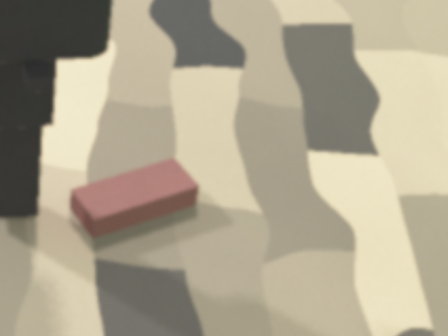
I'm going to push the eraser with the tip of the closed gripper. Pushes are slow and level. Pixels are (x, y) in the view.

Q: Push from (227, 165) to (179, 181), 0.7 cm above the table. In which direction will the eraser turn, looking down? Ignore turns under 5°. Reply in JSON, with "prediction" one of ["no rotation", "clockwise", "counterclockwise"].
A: {"prediction": "no rotation"}
